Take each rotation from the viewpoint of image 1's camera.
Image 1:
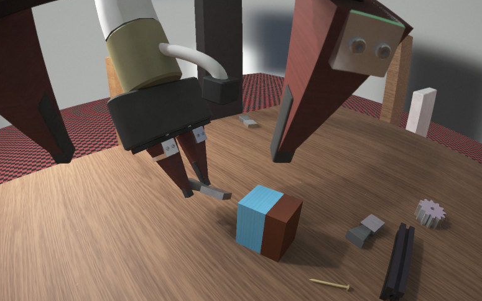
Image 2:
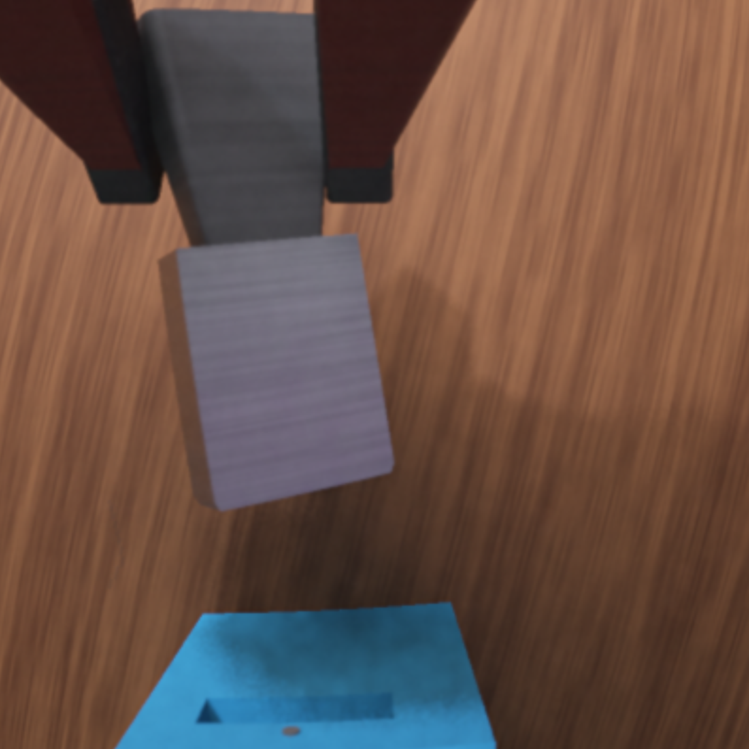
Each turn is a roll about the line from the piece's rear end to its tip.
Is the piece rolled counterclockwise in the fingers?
no
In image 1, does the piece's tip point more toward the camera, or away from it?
toward
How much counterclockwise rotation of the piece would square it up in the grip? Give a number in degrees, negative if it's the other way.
30
